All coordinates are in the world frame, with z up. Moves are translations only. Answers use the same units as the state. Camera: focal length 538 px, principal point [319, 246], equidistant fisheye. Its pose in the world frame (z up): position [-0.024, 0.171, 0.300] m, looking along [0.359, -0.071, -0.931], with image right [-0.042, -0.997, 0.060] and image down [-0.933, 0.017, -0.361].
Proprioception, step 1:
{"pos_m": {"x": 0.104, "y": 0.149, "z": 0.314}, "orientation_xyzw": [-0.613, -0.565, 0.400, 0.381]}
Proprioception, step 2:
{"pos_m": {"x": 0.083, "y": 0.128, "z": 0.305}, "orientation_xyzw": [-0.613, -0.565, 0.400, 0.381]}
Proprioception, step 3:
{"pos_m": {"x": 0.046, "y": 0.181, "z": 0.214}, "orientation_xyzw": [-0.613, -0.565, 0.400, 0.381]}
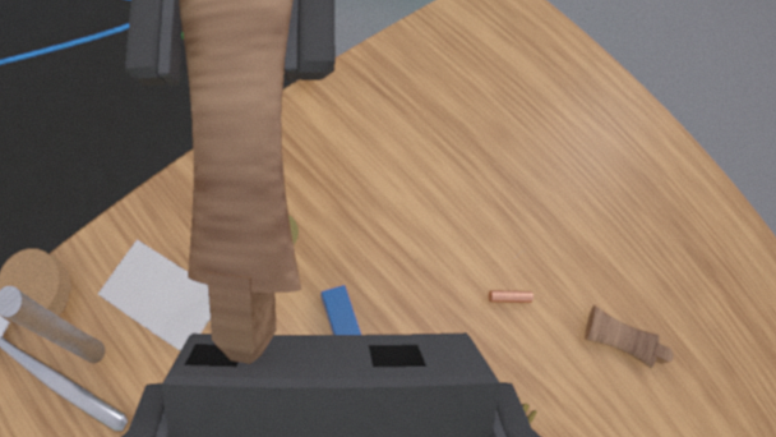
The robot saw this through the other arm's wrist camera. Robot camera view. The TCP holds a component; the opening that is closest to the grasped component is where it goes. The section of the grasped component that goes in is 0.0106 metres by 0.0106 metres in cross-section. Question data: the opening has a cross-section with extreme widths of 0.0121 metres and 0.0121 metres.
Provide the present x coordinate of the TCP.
0.046 m

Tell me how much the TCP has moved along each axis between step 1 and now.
{"x": -0.058, "y": 0.032, "z": -0.100}
